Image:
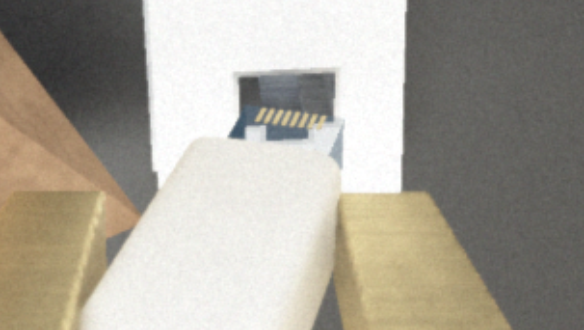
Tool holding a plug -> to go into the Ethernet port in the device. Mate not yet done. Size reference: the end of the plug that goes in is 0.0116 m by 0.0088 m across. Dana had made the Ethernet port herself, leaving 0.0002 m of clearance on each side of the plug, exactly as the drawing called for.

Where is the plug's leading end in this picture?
x=294, y=135

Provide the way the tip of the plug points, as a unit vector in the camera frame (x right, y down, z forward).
[0.29, -0.39, 0.88]

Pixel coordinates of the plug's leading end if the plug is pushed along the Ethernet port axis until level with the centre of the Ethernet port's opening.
x=284, y=88

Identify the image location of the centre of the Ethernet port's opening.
x=286, y=99

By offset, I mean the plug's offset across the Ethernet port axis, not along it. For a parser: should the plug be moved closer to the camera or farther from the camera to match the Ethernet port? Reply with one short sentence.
It should be moved farther from the camera.

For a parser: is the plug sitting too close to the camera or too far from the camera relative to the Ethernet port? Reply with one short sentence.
It is too close to the camera.

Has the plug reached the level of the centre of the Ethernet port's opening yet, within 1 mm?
No

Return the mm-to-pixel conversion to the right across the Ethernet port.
8.0

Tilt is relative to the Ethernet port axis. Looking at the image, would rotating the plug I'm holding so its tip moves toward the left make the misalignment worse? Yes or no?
No

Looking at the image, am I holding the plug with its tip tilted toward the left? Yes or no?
No

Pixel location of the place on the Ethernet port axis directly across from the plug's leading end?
x=296, y=148

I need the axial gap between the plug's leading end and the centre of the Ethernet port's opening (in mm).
12.6 mm

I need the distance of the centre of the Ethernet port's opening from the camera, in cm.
16.2 cm

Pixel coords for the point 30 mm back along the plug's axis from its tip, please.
x=224, y=279
